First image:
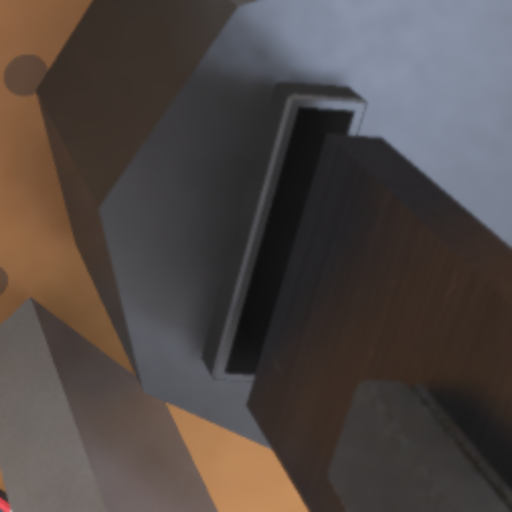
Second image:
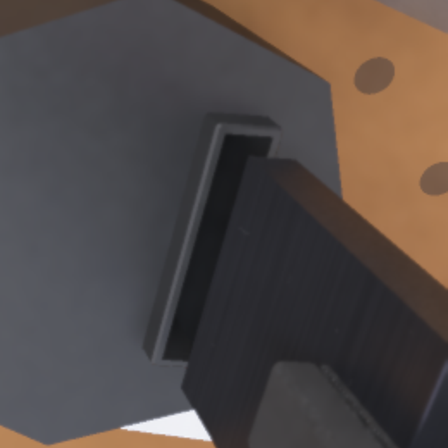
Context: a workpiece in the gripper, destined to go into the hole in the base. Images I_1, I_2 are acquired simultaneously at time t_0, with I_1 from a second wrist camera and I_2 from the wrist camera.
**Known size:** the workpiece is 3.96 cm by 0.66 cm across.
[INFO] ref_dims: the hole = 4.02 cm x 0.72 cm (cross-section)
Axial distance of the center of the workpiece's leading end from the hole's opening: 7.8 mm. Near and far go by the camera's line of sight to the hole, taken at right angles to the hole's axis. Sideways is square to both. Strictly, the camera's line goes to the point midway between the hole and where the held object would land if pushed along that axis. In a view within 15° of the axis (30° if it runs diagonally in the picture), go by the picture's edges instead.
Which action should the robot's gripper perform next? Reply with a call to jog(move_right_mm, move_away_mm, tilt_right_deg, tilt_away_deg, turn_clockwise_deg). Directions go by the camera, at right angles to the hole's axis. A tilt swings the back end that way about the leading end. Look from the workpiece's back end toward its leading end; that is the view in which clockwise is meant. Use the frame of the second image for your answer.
jog(0.0, 0.0, 0, 0, 0)

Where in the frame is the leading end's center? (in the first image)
(309, 278)

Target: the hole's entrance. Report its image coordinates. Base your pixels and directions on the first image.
(286, 249)

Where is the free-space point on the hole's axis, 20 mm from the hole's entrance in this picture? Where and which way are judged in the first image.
(350, 329)

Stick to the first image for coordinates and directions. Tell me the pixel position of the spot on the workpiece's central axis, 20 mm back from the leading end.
(381, 367)

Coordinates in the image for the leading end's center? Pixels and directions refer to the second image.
(234, 279)

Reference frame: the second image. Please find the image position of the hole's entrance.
(214, 254)

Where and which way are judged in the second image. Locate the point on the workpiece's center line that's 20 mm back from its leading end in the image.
(294, 354)

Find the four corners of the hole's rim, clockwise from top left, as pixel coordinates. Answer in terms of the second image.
(225, 133), (273, 136), (204, 362), (161, 359)

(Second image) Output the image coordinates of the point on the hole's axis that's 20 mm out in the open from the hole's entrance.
(269, 323)

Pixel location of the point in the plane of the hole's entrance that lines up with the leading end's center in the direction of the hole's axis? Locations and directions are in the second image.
(214, 254)

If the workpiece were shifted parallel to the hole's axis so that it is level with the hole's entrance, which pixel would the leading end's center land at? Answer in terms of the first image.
(286, 249)
